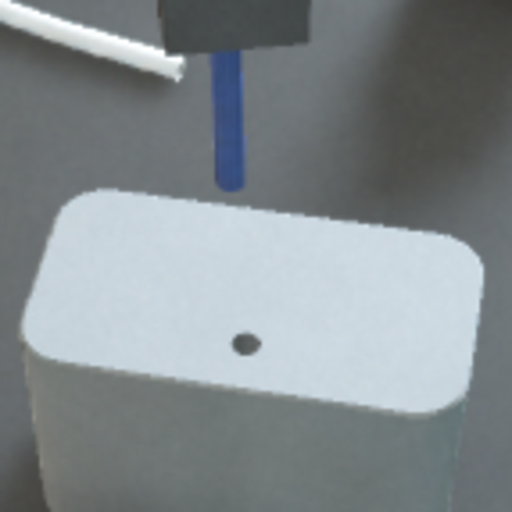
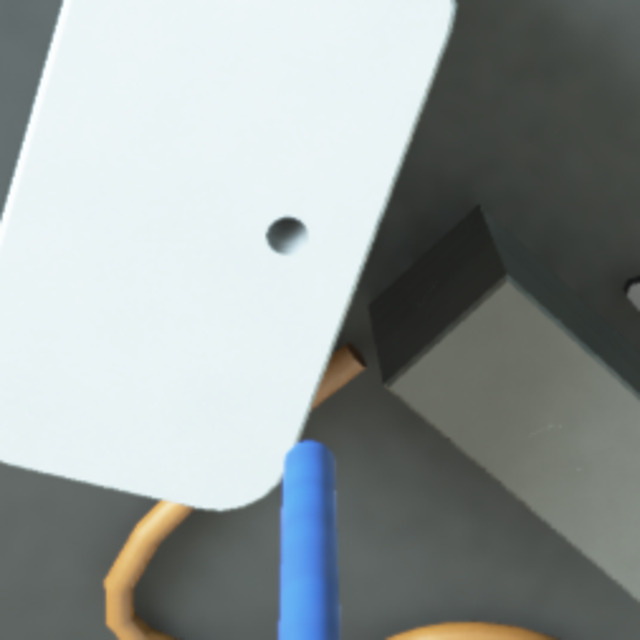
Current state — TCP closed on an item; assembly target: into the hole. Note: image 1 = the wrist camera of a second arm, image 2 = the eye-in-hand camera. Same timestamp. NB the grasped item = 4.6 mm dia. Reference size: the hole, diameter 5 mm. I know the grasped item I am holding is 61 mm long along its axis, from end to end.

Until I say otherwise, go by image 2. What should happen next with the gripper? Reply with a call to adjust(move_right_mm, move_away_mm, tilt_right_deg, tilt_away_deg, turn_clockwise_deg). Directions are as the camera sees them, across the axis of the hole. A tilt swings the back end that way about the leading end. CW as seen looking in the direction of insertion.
adjust(0.0, -2.5, 3, -1, 0)
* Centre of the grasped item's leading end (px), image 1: (230,182)
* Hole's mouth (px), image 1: (246,344)
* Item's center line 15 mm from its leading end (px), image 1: (227,107)
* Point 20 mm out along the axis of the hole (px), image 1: (246,266)
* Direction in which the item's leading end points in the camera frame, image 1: [0.02, 0.67, 0.74]
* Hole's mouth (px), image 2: (287,236)
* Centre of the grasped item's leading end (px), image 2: (309,463)
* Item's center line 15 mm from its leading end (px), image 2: (309,579)
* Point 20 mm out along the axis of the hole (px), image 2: (296,323)
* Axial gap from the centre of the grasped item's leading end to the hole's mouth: 40.3 mm
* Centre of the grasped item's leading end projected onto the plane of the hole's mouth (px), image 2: (288,255)
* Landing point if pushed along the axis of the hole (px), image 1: (231,346)
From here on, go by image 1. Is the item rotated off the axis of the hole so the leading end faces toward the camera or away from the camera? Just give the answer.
Toward
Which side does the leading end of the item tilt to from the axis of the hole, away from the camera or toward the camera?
Toward
